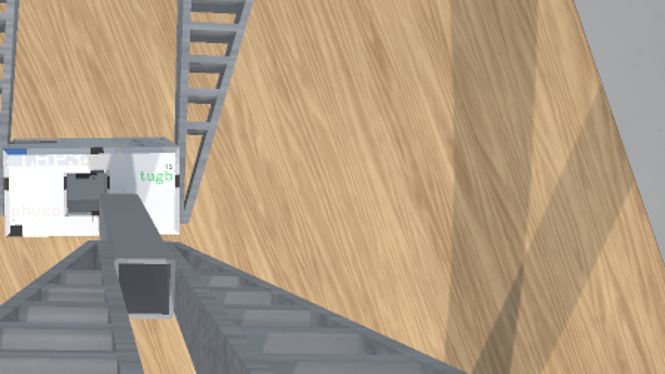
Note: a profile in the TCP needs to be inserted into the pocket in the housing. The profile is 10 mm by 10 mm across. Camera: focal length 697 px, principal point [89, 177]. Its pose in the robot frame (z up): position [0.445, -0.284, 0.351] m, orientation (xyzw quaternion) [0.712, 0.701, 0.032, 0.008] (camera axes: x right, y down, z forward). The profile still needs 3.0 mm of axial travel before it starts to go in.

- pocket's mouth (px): [87, 193]
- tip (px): [118, 213]
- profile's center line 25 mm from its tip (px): [126, 234]
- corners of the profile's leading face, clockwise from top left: [99, 193], [139, 194], [137, 232], [98, 232]
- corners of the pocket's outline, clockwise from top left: [66, 173], [107, 172], [107, 212], [67, 213]
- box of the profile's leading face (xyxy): [98, 193, 139, 232]
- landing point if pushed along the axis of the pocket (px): [118, 210]
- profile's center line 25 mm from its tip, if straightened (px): [126, 234]
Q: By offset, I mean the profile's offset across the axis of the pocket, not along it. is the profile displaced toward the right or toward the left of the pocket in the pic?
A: toward the right
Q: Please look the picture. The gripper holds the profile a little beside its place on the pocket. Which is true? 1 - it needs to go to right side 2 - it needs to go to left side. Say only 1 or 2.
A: 2
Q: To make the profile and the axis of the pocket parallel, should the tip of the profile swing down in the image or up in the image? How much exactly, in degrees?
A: 0 degrees
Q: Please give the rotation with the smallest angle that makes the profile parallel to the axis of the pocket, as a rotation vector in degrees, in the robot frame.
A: [0, 0, 0]
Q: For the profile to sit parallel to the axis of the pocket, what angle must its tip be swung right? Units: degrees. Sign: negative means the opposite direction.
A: 0
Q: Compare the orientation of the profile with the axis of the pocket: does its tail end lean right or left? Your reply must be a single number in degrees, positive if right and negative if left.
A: 0
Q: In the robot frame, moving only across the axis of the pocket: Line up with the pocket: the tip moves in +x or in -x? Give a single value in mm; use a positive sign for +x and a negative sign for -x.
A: -5
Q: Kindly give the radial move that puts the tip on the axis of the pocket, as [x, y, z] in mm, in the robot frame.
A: [-4.7, -8.0, 0.3]
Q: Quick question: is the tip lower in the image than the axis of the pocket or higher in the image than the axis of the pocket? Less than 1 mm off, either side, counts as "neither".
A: lower
